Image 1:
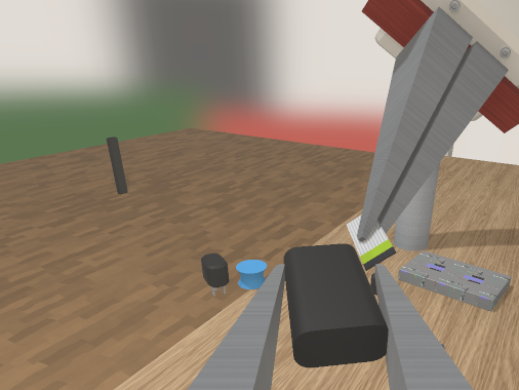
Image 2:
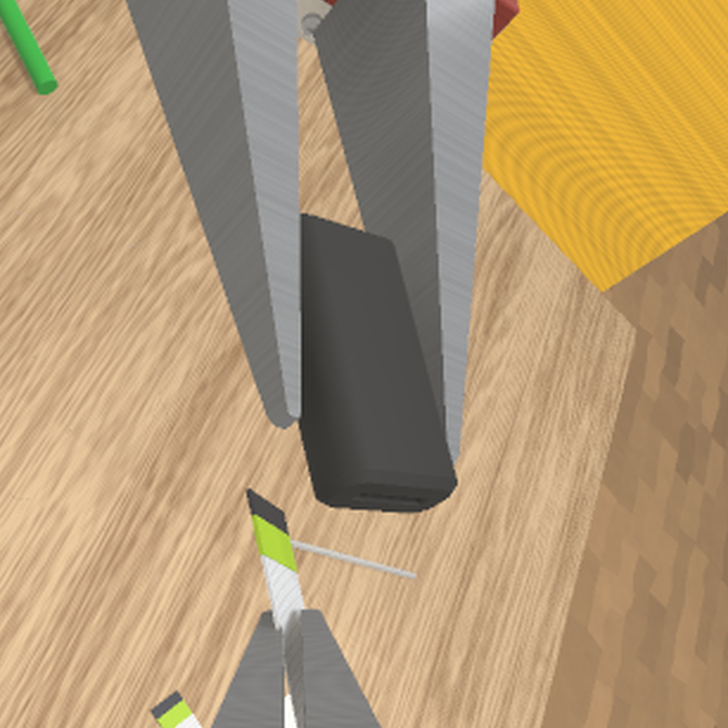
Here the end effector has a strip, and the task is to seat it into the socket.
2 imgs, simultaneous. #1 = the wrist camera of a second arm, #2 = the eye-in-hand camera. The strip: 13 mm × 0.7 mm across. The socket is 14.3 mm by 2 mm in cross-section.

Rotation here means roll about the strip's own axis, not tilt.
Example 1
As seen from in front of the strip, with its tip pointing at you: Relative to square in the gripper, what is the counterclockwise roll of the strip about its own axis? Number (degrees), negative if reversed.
-22
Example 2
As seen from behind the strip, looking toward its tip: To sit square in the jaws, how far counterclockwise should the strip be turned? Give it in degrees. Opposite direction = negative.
-22
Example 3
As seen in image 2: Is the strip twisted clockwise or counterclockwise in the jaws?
Counterclockwise
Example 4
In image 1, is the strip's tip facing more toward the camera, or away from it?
Toward
